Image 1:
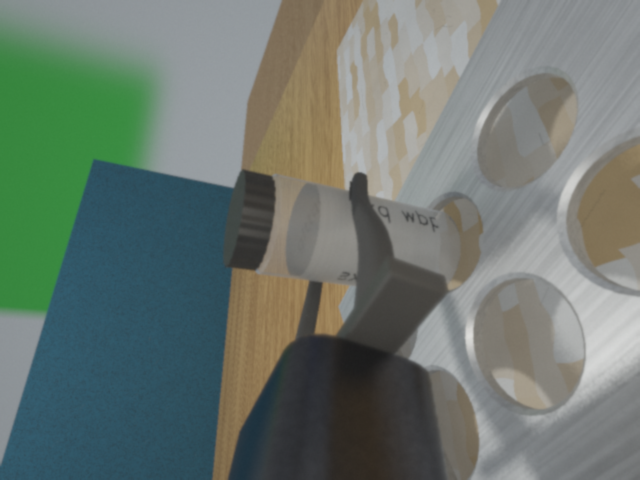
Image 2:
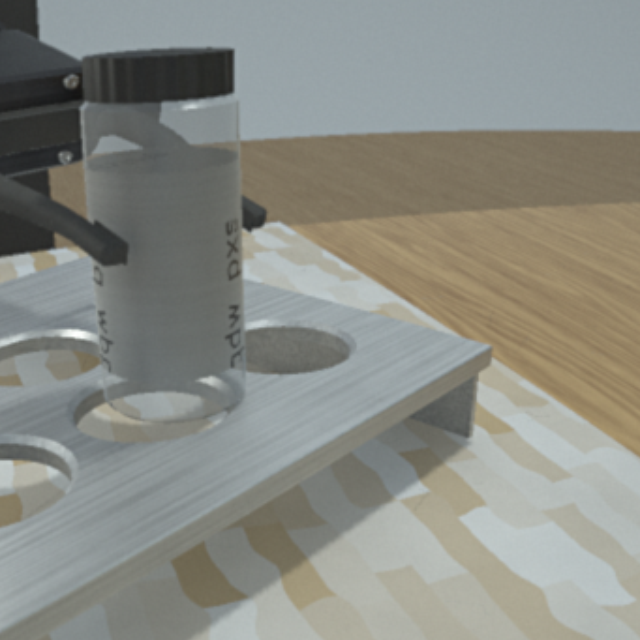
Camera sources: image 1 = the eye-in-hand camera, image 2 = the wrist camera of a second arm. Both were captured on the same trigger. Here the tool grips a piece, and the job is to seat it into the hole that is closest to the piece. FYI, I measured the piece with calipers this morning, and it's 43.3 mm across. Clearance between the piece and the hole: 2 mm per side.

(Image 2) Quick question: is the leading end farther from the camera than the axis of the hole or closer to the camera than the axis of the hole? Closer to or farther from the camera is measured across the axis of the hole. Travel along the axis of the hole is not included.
Farther

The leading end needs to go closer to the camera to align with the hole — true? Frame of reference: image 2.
Yes
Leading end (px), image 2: (175, 394)
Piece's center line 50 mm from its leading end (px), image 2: (165, 235)
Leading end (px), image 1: (433, 253)
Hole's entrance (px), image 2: (150, 402)
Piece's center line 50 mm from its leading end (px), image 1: (345, 237)
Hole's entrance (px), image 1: (443, 242)
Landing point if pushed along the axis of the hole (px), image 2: (175, 394)
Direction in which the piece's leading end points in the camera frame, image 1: [0.92, 0.16, 0.36]
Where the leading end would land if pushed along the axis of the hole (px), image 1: (433, 253)
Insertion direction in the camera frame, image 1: [0.92, 0.16, 0.36]
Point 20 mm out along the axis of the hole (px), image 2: (145, 340)

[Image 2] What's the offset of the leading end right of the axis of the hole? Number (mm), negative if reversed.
7.7
